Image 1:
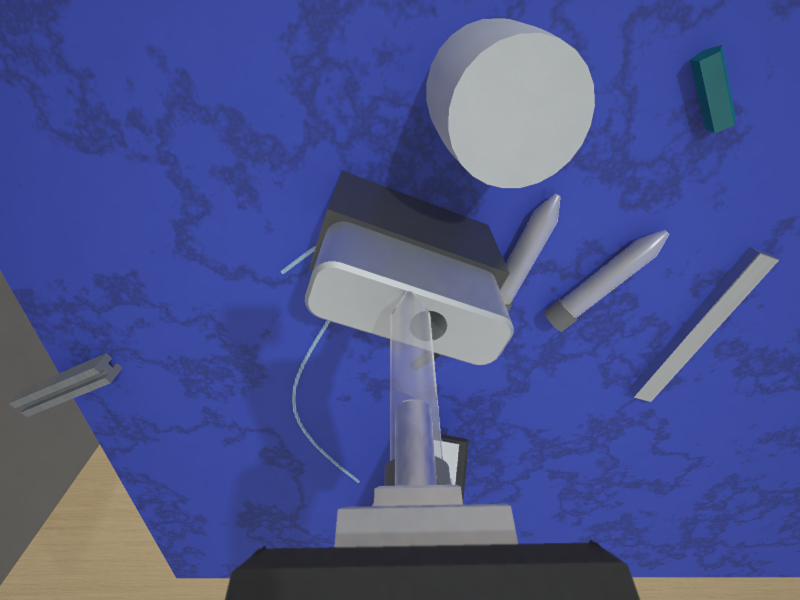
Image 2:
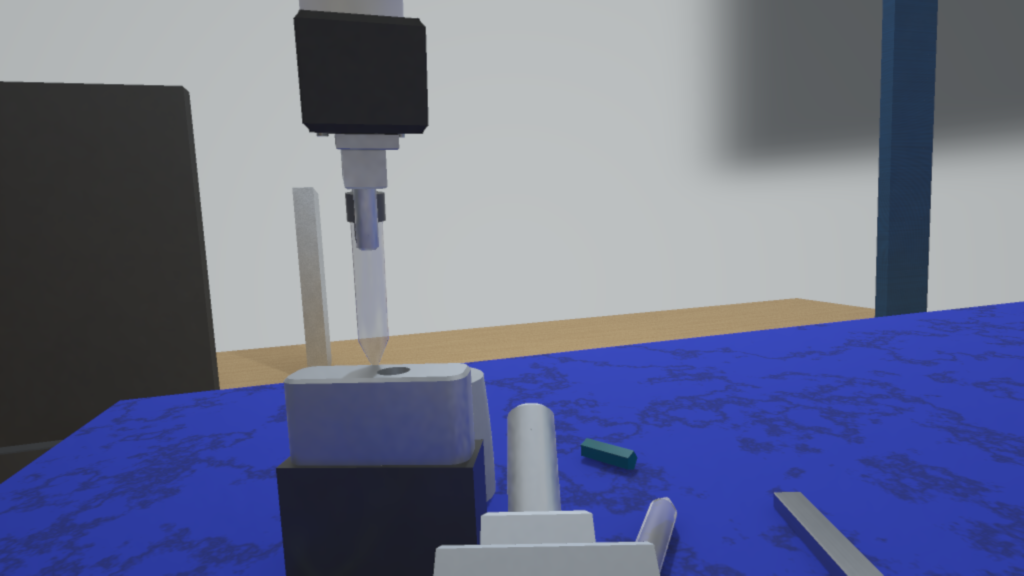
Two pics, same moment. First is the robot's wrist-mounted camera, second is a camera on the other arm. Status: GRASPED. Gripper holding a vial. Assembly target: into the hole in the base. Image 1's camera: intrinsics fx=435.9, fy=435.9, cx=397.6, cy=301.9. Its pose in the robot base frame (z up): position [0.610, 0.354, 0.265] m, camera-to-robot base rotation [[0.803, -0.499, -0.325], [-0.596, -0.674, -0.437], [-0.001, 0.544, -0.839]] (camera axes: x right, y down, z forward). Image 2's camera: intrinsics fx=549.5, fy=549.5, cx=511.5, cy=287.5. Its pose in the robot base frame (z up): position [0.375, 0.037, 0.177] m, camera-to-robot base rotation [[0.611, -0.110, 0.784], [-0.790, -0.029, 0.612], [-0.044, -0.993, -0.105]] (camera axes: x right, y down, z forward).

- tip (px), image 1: [409, 294]
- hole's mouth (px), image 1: [428, 326]
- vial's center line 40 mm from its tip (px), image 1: [412, 369]
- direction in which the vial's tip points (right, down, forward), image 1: [-0.01, -0.68, 0.73]
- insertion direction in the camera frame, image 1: [0.00, -0.54, 0.84]
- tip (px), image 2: [375, 364]
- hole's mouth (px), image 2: [393, 370]
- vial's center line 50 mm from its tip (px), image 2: [369, 273]
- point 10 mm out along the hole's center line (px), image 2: [392, 351]
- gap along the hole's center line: 0.0005 m
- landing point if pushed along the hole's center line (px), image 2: [375, 365]
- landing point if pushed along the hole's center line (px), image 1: [409, 293]
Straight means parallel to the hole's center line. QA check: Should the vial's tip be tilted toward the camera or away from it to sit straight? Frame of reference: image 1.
The tip should be tilted 10° away from the camera.
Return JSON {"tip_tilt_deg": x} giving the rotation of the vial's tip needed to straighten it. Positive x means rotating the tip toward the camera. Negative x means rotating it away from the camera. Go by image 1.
{"tip_tilt_deg": -10}
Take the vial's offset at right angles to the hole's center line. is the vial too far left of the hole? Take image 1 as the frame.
yes
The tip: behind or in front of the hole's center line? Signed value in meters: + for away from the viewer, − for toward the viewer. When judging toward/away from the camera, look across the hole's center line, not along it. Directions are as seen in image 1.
-0.0179
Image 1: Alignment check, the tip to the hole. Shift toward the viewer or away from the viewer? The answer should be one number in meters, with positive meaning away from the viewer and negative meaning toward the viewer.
0.0179
